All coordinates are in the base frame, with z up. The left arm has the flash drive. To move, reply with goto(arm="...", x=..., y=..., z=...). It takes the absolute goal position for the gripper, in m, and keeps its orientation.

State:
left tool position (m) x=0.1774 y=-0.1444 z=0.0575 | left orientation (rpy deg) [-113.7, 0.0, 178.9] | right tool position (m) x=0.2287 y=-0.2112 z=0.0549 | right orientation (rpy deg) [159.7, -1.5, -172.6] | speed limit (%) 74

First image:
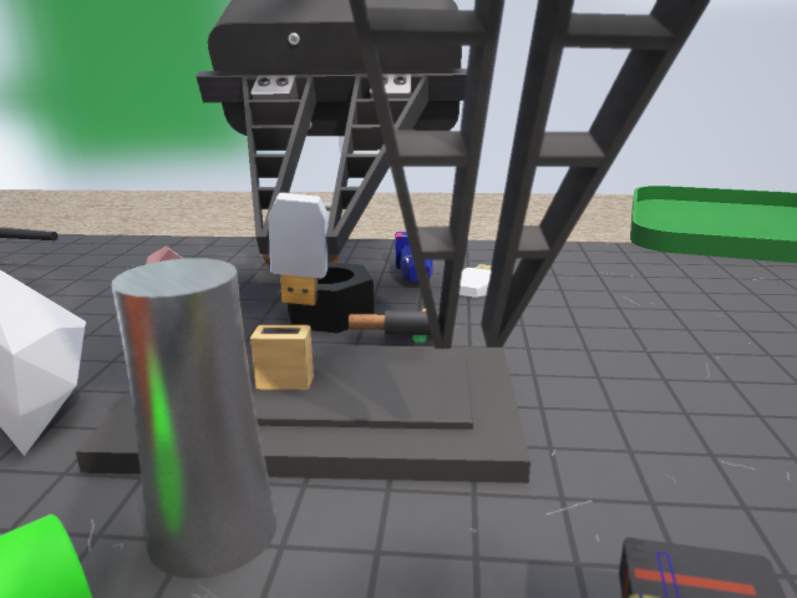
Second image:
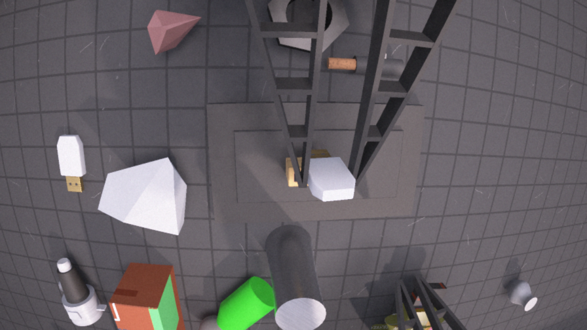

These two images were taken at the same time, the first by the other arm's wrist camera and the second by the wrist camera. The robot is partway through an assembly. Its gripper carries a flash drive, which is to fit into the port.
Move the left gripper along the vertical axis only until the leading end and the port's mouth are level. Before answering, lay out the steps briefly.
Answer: Now at x=0.1774 y=-0.1444 z=0.0575
Move by x=0.0000 y=0.0000 z=-0.0052
x: 0.1774 + 0.0000 = 0.1774
y: -0.1444 + 0.0000 = -0.1444
z: 0.0575 - 0.0052 = 0.0523
Answer: goto(arm="left", x=0.1774, y=-0.1444, z=0.0523)
